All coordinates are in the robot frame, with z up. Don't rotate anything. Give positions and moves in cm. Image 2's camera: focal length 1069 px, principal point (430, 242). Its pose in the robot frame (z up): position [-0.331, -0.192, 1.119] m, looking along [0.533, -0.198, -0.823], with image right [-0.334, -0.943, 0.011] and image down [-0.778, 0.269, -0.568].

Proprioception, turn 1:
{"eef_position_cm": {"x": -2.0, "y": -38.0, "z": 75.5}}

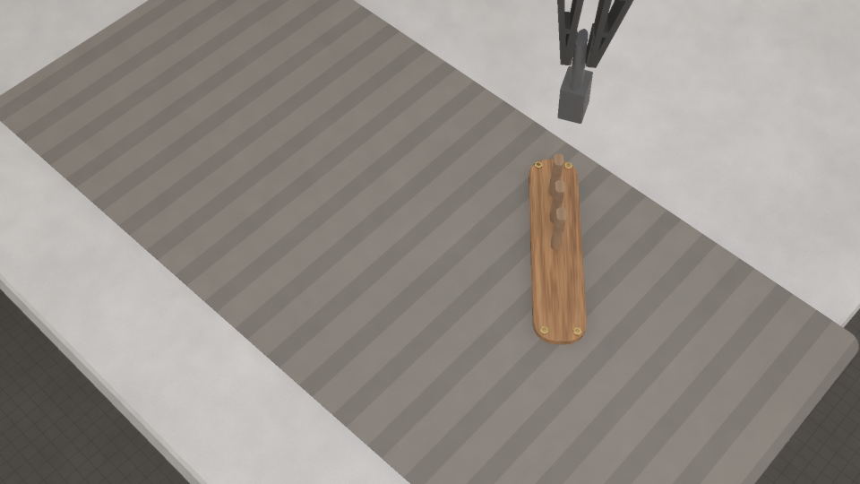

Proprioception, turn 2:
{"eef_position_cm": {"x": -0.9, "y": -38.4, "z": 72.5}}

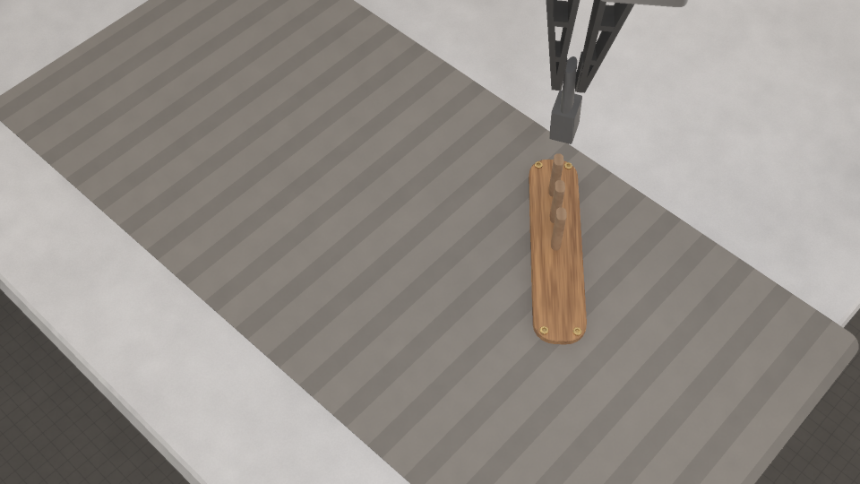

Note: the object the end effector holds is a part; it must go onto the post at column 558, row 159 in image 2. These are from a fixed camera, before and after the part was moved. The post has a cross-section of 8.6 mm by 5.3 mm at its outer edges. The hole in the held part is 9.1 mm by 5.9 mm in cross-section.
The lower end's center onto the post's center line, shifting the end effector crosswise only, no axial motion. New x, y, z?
{"x": -0.7, "y": -38.5, "z": 72.5}
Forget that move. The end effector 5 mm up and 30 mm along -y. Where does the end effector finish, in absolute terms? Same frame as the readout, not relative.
{"x": -0.9, "y": -41.4, "z": 73.0}
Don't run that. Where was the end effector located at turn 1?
{"x": -2.0, "y": -38.0, "z": 75.5}
